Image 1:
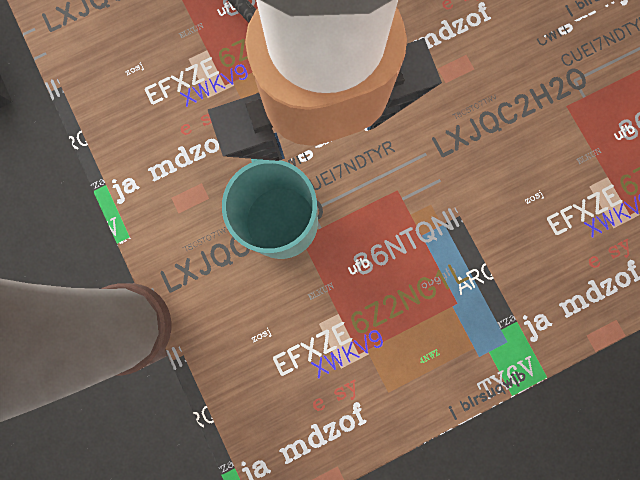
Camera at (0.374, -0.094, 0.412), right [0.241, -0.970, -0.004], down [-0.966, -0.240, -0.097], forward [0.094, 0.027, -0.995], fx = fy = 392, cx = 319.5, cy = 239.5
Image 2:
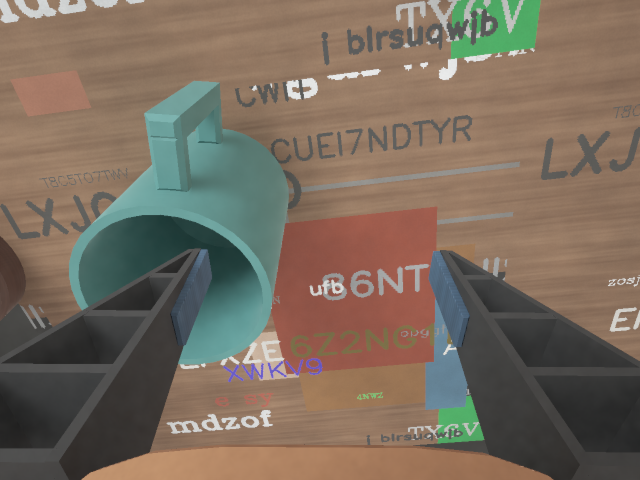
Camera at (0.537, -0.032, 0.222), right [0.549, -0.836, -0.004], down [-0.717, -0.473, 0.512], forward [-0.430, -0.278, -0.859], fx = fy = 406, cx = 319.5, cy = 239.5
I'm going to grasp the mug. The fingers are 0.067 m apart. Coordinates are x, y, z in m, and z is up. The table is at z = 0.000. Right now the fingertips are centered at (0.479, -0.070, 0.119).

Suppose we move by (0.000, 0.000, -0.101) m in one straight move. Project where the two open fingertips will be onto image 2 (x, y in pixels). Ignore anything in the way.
(256, 154) and (385, 154)

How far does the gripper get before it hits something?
About 0.024 m

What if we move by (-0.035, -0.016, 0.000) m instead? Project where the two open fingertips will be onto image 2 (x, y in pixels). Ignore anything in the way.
(208, 353) and (398, 354)

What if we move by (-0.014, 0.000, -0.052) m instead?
(224, 218) and (380, 219)

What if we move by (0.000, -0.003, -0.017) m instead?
(228, 239) and (424, 240)

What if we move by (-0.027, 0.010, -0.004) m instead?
(151, 298) and (351, 300)
